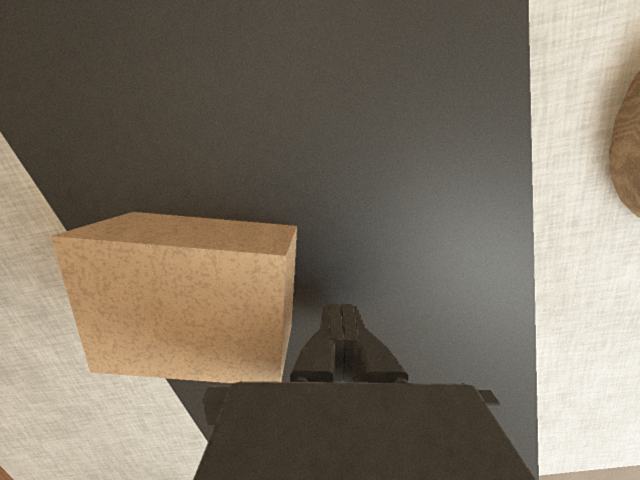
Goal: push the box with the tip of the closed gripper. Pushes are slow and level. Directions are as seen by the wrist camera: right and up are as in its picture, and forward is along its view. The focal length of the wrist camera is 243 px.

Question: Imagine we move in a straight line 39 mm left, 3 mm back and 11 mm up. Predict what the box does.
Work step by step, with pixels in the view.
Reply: The push goes from (339, 322) to (269, 304).
In the view, it goes mostly left.
The center of mass is at (201, 293). Projected to the push's height, it's at (206, 288).
The push's line passes through the center of mass.
Pushing left, through the center of mass, slides it with almost no turn.
Answer: It slides along with almost no turn.

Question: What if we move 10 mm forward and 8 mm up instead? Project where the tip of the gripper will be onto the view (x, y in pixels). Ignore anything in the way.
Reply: (338, 304)

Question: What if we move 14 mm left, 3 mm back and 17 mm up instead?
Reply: (313, 294)

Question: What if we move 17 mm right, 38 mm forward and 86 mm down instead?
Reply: (359, 425)

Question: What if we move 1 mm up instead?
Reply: (339, 321)
